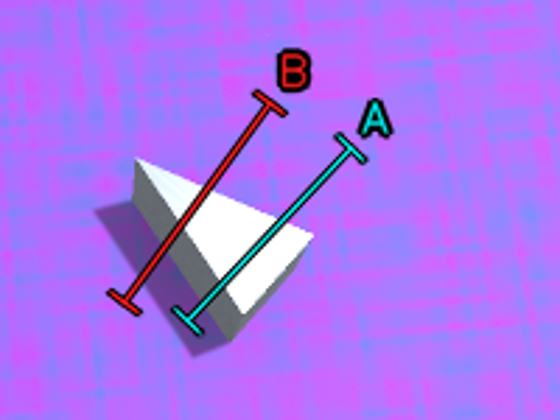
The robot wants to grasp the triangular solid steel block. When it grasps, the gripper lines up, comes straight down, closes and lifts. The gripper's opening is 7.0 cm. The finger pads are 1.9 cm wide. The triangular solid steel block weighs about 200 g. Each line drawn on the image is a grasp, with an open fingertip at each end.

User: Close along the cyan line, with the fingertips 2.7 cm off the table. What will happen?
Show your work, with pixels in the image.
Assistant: Open fingertips: (187, 320) and (351, 148)
Way in: clear.
The fingers overlap it by 0.4 cm from their tips.
Width at the pads: 2.9 cm
Once gripped, the pads press on it head-on.
Weight: about 200 g
Center of mass: (224, 253), 0.8 cm horizontally from the middle of where it's gripped
The pads can hold that.
Answer: It's held firmly, and lifts cleanly.
